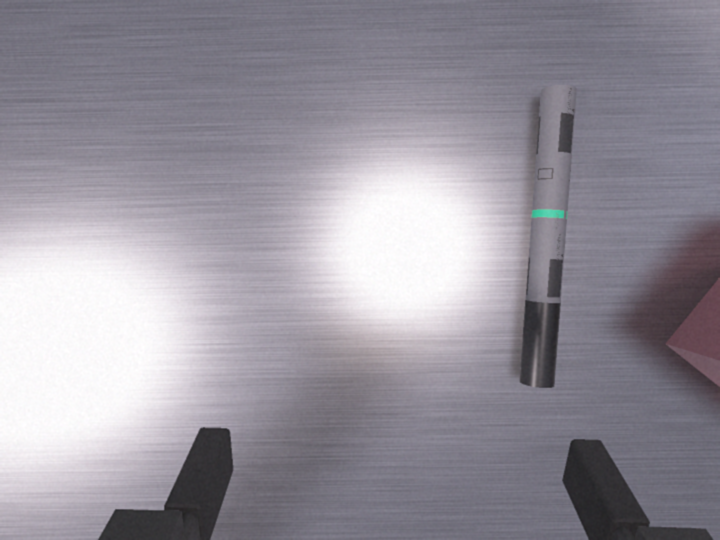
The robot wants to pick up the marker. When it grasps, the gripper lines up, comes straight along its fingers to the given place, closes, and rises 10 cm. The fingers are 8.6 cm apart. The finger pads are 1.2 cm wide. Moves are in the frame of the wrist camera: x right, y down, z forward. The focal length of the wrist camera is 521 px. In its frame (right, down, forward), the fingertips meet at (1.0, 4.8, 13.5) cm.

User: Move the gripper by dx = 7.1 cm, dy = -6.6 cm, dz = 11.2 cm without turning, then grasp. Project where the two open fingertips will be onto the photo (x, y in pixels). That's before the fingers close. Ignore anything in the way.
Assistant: (440, 229) and (623, 234)

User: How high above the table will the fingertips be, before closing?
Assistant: 1.0 cm

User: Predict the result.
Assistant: It's held firmly, and lifts cleanly.

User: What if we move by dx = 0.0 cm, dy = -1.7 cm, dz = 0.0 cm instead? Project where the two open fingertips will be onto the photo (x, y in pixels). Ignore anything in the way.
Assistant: (232, 384) and (565, 394)

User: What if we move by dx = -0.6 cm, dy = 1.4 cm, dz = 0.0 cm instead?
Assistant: (209, 504) and (542, 515)
